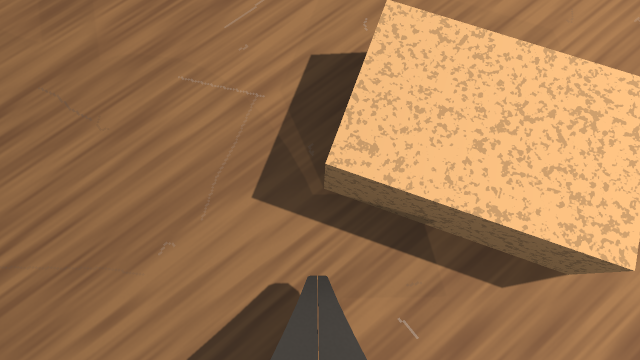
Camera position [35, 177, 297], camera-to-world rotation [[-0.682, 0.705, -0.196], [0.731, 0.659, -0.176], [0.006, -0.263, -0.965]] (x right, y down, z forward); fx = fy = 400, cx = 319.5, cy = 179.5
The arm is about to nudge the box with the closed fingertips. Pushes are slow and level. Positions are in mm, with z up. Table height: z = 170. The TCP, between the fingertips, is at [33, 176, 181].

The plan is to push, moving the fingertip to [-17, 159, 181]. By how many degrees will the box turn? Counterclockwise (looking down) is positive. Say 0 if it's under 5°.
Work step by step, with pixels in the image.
The push goes from [317, 281] to [388, 122].
In the image, it goes mostly up.
The center of mass is at [479, 140]. Projected to the push's height, it's at [476, 143].
The push's line passes left of the center of mass.
Pushing up, left of the center of mass, turns it clockwise.
Answer: -24

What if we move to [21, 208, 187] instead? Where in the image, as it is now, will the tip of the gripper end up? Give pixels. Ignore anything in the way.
[441, 332]

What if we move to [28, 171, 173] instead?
[319, 258]

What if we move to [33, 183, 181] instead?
[335, 298]
